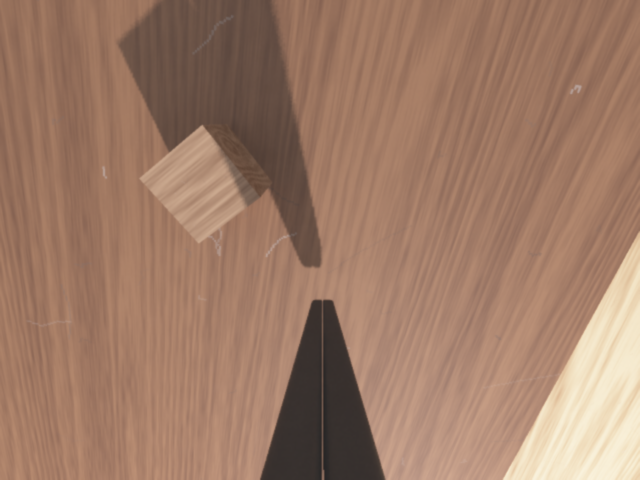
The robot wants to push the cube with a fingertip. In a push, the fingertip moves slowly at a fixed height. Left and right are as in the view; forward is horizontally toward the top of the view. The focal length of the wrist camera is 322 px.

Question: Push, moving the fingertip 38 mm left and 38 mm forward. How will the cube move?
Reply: It slides, and turns clockwise by about 35° (seen from above).

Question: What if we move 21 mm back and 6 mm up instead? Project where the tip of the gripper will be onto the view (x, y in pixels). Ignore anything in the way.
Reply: (322, 364)
